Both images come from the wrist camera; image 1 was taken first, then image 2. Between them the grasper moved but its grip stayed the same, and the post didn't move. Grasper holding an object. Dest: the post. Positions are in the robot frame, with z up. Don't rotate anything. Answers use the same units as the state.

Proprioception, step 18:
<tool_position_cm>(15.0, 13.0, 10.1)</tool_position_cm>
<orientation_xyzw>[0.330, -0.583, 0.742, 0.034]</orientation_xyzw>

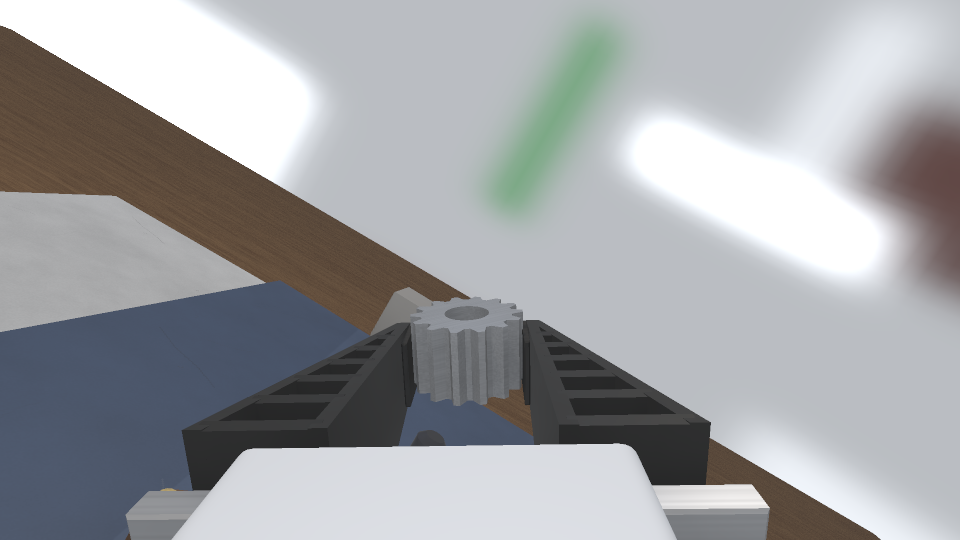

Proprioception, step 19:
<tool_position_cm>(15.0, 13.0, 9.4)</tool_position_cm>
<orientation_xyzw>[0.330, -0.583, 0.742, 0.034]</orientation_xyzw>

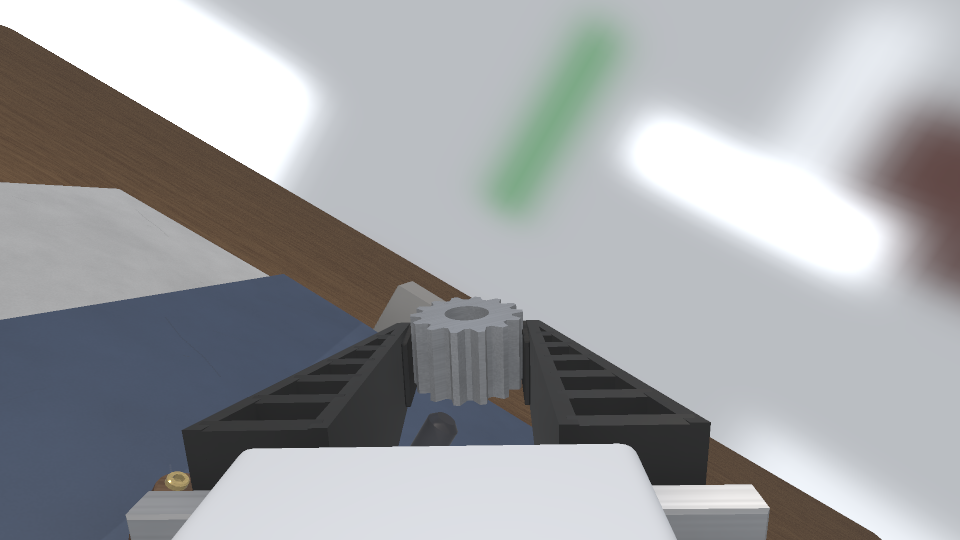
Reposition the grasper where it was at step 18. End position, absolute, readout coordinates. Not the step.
(15.0, 13.0, 10.1)
